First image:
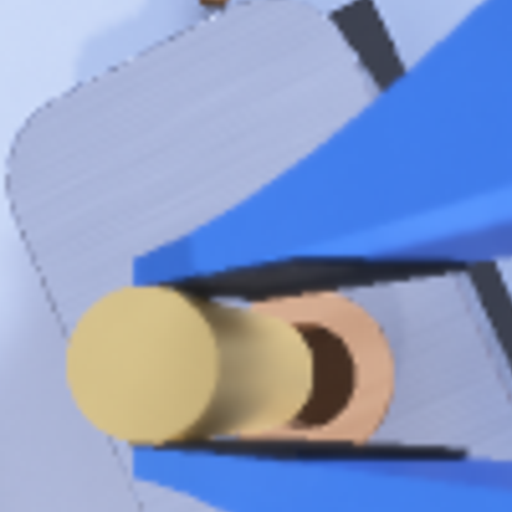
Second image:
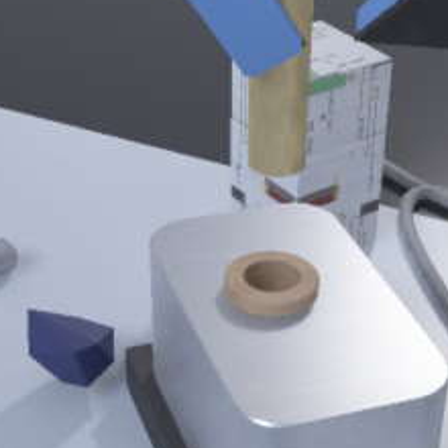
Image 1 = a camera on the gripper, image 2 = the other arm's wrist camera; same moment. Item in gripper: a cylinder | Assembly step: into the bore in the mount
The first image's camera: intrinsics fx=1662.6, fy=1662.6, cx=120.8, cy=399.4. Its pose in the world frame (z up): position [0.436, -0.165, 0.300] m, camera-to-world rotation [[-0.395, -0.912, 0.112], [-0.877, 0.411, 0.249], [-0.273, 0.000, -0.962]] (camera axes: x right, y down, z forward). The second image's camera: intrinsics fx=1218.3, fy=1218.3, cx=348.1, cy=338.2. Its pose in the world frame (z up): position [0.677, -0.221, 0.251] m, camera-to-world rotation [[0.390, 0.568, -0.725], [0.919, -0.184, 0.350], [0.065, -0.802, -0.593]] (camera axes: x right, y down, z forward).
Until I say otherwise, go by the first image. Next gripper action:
It's lined up and straight, so guide it straight in.
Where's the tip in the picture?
[254, 372]
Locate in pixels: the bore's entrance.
[302, 376]
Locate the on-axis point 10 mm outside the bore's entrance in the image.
[288, 374]
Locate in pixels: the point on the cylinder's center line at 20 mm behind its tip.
[214, 369]
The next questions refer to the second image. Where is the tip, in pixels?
[276, 163]
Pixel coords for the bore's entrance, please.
[272, 275]
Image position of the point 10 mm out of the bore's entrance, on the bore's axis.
[273, 239]
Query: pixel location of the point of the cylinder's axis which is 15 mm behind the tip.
[278, 100]
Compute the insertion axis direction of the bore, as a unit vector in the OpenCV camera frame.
[-0.06, 0.80, 0.59]
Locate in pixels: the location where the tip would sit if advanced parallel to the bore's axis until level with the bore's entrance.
[272, 275]
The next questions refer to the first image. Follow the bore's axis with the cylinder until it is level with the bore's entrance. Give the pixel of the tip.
[300, 376]
